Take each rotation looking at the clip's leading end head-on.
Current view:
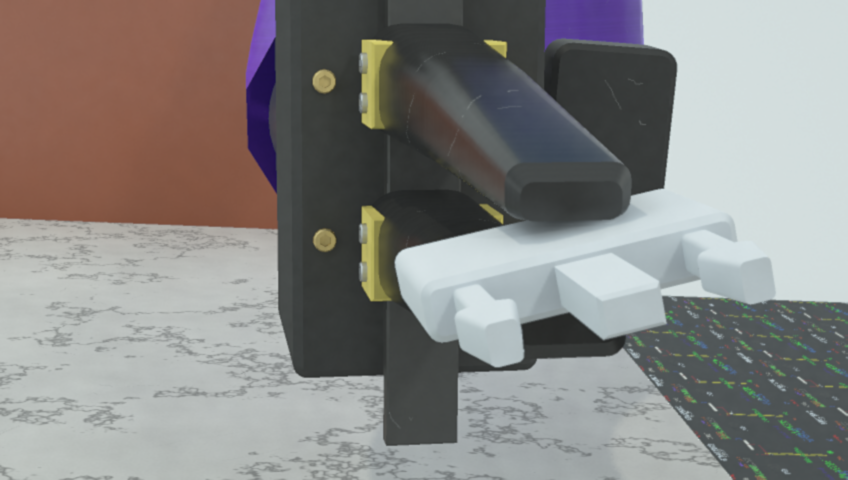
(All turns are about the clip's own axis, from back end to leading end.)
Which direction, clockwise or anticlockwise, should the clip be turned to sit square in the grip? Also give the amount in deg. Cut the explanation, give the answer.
12.2° clockwise

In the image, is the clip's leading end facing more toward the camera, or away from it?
toward

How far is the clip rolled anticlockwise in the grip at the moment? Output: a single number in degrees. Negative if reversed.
12.2
